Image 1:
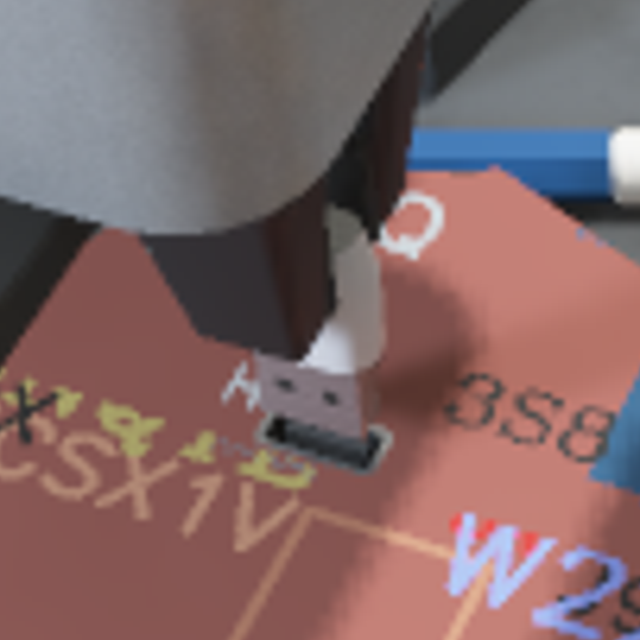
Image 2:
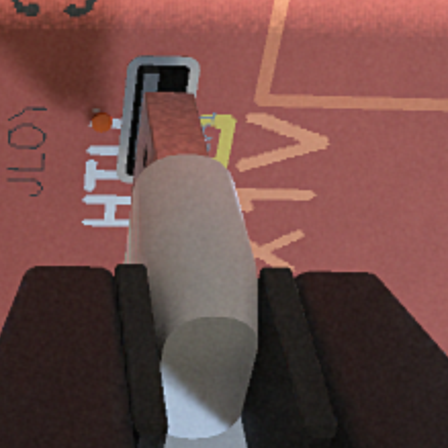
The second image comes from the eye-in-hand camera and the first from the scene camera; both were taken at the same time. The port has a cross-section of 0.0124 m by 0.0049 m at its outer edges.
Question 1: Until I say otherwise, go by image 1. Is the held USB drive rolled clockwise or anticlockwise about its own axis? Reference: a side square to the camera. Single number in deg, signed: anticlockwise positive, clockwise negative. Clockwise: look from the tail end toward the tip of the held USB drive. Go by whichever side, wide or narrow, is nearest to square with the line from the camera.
-29
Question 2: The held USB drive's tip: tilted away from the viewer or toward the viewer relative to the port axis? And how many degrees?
0°
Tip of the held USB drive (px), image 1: (320, 411)
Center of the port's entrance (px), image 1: (323, 437)
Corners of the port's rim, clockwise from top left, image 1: (281, 404), (386, 436), (367, 470), (261, 437)
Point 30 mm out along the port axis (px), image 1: (302, 247)
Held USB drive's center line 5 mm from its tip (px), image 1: (317, 380)
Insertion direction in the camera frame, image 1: [0.01, 0.70, 0.71]
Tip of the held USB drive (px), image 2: (161, 148)
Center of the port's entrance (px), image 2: (156, 122)
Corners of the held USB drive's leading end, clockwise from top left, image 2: (143, 90), (194, 91), (177, 200), (130, 199)
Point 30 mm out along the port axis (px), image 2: (198, 346)
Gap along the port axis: 4.3 mm
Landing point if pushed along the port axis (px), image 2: (156, 122)
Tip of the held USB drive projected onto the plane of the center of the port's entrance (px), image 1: (323, 437)
